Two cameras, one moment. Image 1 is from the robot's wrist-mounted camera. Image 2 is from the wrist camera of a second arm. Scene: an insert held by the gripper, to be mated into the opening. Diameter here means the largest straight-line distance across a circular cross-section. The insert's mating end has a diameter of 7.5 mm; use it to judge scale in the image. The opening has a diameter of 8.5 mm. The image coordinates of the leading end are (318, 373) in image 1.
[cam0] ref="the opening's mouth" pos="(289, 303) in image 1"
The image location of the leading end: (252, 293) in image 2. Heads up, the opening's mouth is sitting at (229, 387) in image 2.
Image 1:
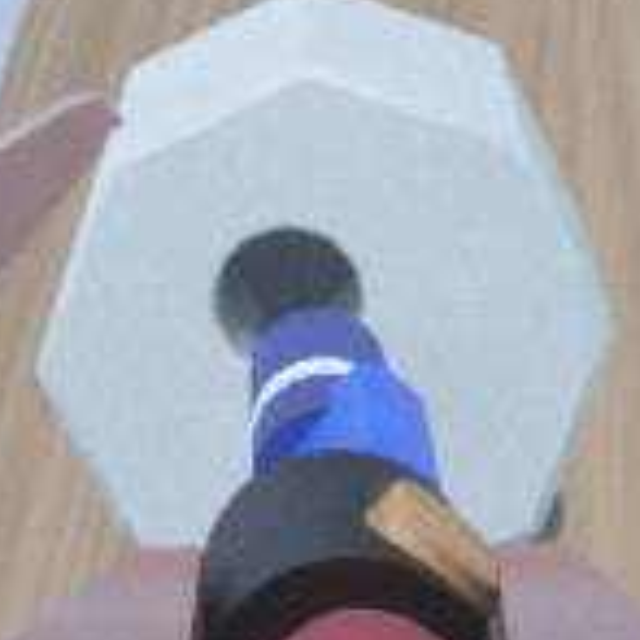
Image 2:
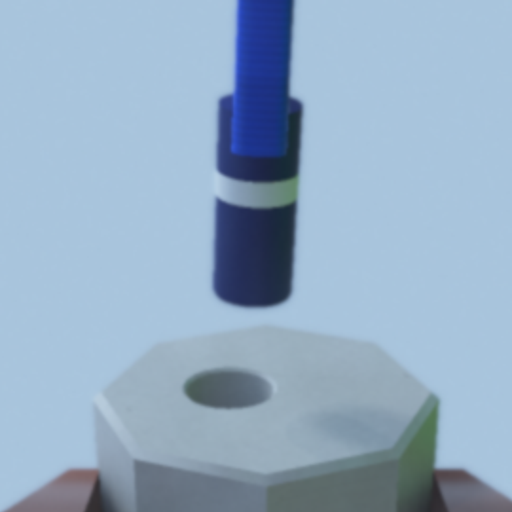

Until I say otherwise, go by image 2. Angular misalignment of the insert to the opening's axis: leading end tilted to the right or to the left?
Left
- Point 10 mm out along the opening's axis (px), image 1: (286, 348)
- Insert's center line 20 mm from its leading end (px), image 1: (330, 494)
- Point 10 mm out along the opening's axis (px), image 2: (228, 291)
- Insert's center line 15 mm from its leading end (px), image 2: (259, 136)
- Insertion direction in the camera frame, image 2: [0.00, 0.87, 0.49]
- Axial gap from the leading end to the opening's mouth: 9.9 mm
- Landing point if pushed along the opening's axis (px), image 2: (252, 387)
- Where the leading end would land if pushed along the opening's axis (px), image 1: (319, 327)
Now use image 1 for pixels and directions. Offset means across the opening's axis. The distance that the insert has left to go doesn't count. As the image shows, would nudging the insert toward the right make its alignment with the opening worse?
Yes
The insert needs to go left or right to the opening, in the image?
Left
